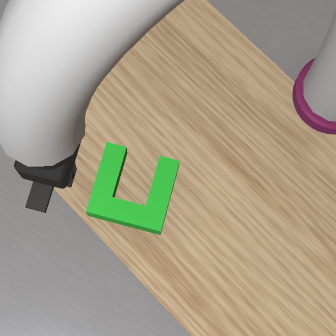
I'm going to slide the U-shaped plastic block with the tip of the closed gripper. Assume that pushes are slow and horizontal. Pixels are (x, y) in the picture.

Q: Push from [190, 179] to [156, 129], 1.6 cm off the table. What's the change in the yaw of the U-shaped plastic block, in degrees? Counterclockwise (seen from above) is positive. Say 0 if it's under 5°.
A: 30
